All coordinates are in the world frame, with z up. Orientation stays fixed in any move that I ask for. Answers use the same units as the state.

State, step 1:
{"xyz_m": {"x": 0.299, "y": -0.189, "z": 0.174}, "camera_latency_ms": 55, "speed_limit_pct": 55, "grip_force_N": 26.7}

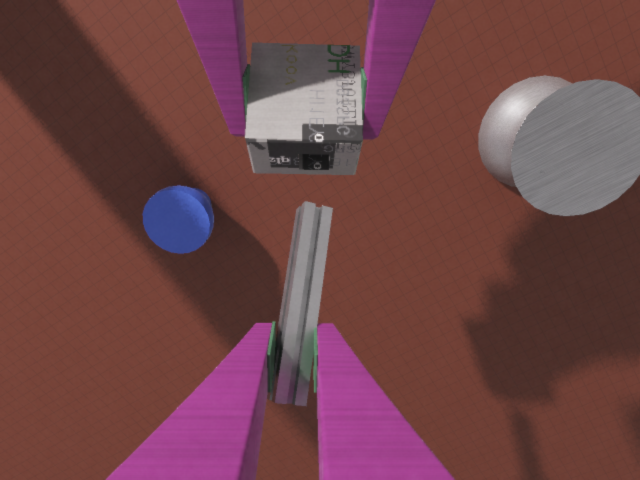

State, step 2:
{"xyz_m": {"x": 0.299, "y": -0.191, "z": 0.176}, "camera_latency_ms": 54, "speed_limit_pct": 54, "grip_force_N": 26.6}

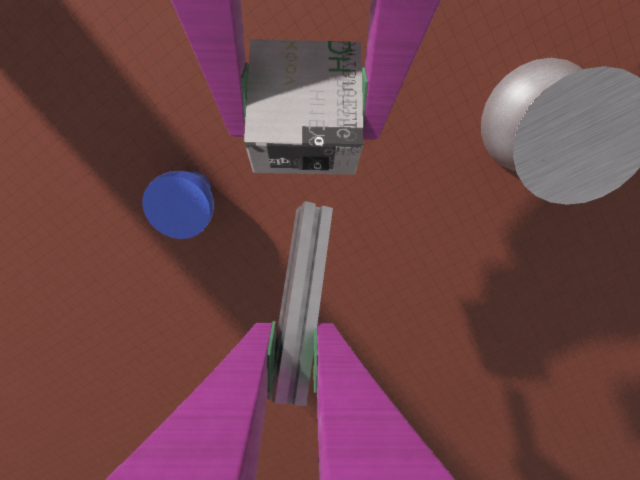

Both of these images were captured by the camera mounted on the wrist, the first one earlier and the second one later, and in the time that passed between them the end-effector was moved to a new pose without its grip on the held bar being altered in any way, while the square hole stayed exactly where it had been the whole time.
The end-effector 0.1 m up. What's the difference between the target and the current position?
{"x": 0.000, "y": 0.000, "z": 0.100}
